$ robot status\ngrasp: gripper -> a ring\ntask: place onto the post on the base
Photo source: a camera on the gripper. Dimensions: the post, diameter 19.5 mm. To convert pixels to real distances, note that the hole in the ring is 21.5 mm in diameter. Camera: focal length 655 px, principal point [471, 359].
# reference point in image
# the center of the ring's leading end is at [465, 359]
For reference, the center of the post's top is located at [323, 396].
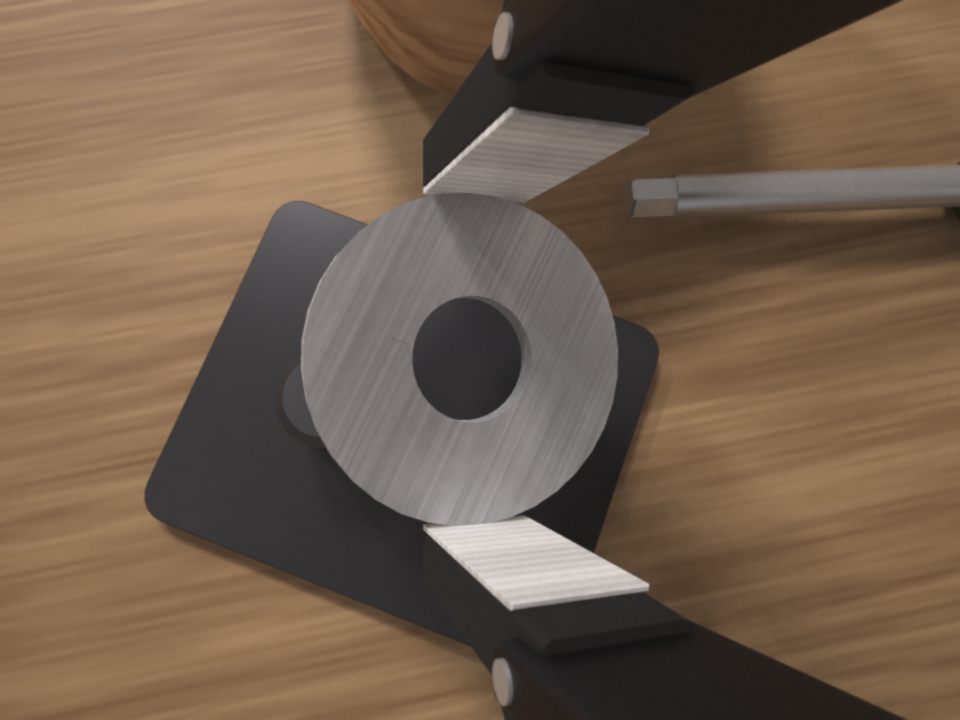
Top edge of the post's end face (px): [325, 356]
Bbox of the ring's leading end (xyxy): [301, 199, 605, 519]
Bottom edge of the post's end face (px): [321, 436]
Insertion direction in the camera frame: [-0.02, 0.19, 0.98]
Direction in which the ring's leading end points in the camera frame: [-0.33, 0.00, 0.94]
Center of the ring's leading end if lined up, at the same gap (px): [309, 387]
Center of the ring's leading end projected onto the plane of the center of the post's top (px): [465, 370]
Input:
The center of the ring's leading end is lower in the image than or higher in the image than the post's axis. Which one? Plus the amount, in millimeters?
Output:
5.1 mm higher
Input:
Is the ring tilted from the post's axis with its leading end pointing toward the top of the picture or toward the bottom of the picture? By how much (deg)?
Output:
10 deg up
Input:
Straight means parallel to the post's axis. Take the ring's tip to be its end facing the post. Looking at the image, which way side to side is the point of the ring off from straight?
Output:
Left
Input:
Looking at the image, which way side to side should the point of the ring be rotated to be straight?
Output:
Right
